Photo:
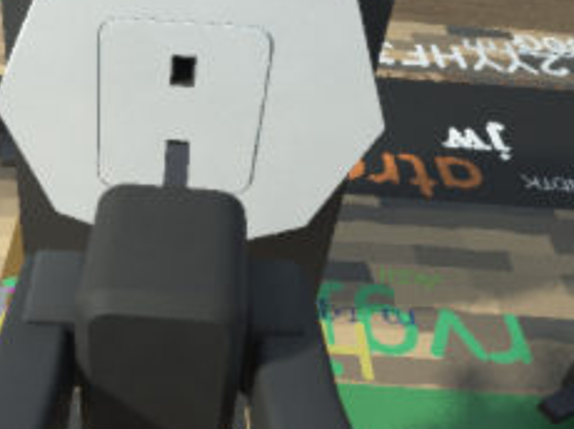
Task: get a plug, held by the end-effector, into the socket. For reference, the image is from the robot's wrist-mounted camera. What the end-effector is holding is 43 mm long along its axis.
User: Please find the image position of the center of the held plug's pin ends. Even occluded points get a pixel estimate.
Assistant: (176,203)
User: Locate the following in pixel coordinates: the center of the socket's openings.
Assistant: (179,114)
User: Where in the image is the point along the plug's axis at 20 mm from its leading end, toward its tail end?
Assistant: (168,279)
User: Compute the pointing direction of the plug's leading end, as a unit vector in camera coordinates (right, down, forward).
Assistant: [0.07, -0.63, 0.78]
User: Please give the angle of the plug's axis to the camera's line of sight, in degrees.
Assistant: 41
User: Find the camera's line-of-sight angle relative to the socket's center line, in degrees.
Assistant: 34
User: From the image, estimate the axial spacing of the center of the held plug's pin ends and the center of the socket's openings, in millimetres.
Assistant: 31.7
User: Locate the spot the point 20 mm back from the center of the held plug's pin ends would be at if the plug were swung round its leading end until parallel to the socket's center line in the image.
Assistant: (173,280)
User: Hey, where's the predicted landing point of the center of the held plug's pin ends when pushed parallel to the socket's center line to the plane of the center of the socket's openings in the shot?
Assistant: (179,108)
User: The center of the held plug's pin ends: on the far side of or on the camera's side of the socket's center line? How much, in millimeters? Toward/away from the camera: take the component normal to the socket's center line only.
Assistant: 1.5 mm to the camera's side
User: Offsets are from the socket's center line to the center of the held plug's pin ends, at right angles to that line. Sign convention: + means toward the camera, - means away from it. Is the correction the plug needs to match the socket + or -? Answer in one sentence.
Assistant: The correction is -.
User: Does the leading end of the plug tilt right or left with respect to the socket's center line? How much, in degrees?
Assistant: 3° right
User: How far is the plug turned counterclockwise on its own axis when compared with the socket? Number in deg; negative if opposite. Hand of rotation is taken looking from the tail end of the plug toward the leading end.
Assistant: 1
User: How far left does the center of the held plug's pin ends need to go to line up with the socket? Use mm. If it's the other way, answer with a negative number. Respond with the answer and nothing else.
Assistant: -0.2
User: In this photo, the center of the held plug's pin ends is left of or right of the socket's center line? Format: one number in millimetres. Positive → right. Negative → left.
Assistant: -0.2
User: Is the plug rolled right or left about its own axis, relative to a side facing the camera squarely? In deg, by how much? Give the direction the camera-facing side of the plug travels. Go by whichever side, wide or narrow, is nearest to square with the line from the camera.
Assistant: 2° left
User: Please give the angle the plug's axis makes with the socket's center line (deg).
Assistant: 3
